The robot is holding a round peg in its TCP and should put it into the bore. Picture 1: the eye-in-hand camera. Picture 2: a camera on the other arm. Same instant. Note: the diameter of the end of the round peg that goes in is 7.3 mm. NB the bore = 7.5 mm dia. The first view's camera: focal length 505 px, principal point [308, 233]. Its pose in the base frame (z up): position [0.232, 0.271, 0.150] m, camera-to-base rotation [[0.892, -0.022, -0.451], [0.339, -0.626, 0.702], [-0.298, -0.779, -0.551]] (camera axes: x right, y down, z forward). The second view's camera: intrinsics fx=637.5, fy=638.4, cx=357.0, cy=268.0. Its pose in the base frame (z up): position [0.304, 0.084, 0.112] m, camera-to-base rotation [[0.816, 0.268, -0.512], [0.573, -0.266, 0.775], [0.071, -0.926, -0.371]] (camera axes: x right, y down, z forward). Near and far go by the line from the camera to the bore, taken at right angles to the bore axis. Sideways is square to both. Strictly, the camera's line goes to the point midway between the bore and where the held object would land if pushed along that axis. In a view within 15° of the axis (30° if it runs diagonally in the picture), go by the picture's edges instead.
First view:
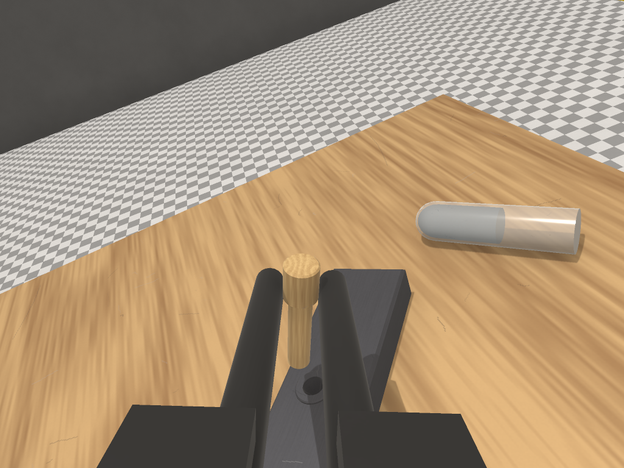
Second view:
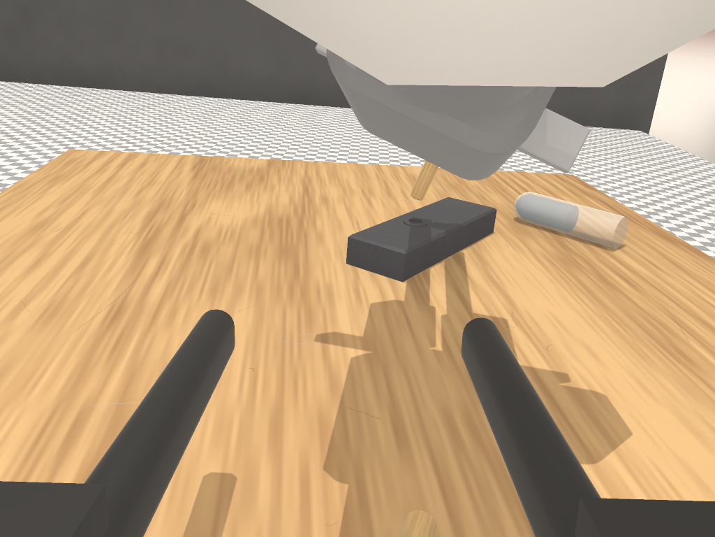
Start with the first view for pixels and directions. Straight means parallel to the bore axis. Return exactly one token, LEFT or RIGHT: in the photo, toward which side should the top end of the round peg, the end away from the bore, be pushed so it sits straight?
LEFT
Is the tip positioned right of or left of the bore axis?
left
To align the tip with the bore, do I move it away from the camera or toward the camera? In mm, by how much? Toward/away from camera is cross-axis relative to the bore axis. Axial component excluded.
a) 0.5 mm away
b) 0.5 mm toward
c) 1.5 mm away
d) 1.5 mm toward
d
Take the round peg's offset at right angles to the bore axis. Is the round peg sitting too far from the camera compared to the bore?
Yes
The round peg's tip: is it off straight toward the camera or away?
Away, by 8°.
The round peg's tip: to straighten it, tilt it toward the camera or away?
Toward, by 8°.
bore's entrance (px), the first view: [313, 385]
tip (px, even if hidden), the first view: [298, 361]
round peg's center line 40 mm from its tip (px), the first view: [301, 268]
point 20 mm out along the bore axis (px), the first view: [294, 346]
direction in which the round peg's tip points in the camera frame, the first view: [-0.03, 0.80, 0.60]
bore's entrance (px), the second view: [415, 220]
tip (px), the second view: [416, 197]
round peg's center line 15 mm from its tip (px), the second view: [428, 170]
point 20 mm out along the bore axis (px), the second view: [419, 182]
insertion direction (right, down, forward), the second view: [-0.07, 0.93, 0.37]
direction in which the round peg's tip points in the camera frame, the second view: [-0.38, 0.81, 0.44]
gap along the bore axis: 12.0 mm
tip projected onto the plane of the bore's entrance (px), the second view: [413, 219]
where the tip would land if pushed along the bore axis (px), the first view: [309, 383]
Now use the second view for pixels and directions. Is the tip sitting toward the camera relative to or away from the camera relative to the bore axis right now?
away
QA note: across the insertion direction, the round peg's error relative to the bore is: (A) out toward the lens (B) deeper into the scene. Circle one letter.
B
